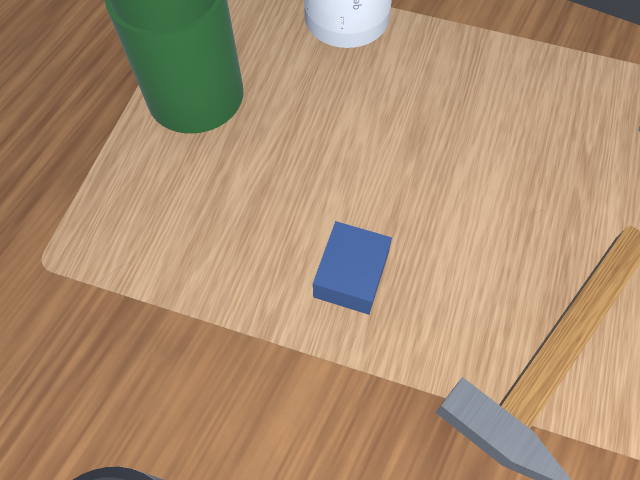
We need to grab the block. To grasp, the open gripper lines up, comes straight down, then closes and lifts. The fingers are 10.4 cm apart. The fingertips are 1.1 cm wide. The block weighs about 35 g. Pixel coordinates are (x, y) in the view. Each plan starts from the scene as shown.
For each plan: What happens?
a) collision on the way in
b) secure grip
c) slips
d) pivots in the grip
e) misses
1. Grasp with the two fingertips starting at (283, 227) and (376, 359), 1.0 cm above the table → c
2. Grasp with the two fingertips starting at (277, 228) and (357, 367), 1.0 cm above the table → c
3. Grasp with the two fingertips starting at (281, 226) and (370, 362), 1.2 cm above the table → c
